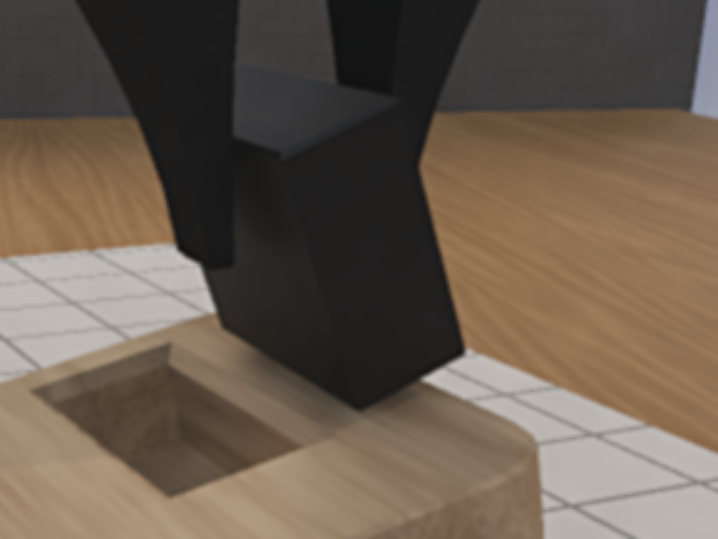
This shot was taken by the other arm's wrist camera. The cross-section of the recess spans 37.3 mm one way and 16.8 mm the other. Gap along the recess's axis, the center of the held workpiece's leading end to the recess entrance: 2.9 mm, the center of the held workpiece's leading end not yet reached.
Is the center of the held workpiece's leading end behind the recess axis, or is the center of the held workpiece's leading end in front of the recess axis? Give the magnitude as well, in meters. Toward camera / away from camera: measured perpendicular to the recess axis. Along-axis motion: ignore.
0.0050 m behind
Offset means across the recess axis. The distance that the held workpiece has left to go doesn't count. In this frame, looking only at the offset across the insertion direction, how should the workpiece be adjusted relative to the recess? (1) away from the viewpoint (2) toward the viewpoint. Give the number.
2
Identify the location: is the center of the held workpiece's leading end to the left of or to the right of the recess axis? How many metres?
0.0205 m right
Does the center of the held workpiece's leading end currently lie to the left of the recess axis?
no
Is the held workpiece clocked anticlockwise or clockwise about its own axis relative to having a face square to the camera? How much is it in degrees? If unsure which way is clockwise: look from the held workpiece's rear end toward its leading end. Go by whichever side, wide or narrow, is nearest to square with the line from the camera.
23° anticlockwise
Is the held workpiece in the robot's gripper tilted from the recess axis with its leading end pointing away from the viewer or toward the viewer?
away
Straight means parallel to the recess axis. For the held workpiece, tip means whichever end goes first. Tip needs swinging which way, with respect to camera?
Toward the camera.
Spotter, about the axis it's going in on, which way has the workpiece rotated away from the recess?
Clockwise
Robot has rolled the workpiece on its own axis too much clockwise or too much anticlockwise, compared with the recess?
clockwise
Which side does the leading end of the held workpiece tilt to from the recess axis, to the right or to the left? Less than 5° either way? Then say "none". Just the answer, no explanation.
right
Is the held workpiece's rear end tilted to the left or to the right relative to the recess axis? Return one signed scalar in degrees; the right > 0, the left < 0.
-9
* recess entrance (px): [168, 410]
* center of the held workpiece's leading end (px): [335, 343]
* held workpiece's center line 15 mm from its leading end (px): [299, 228]
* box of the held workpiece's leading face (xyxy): [228, 287, 460, 411]
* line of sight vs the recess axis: 67°
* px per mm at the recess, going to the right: 8.5
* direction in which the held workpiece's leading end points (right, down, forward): [0.33, 0.81, 0.49]
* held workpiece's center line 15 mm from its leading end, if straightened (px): [319, 220]
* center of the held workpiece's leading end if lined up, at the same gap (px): [164, 388]
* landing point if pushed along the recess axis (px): [338, 366]
